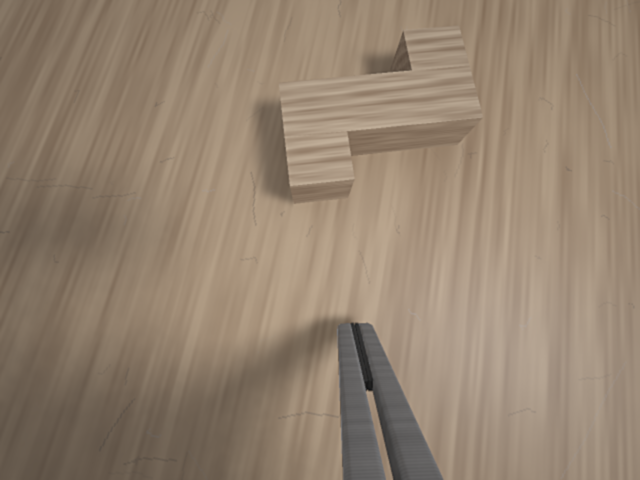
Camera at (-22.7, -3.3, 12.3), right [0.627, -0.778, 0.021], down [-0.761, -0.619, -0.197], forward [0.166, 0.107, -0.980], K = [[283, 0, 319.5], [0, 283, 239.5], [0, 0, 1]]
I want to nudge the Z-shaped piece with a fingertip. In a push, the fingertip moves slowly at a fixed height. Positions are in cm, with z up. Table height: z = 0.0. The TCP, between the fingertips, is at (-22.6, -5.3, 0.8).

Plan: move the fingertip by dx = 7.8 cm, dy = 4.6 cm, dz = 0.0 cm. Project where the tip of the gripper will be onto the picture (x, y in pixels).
(377, 122)

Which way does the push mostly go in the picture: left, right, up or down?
up

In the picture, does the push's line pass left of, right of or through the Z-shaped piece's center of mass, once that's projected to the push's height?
Through it

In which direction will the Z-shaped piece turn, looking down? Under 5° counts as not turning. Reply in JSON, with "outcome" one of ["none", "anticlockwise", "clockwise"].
{"outcome": "none"}

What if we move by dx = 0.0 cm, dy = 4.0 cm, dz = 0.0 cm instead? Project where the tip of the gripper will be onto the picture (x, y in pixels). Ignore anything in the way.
(276, 262)

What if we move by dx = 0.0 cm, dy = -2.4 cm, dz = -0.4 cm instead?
(401, 365)
